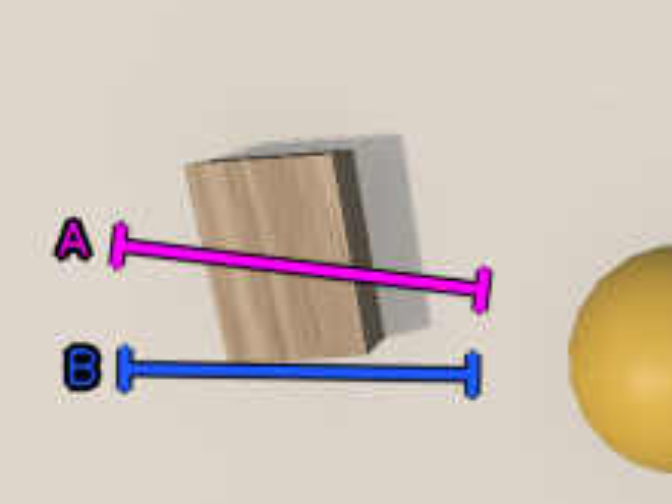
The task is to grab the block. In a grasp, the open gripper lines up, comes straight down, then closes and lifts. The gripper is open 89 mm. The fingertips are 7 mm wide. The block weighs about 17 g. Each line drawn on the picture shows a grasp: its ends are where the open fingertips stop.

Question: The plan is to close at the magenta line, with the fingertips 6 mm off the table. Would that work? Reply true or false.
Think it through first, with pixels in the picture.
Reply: Open fingertips: (118, 245) and (482, 290)
Way in: clear.
The fingers overlap it by 12 mm from their tips.
Width at the pads: 35 mm
Once gripped, the pads press on it about 10° from head-on.
Weight: about 17 g
Center of mass: (290, 257), 3 mm horizontally from the middle of where it's gripped
The pads can hold that.
Answer: true
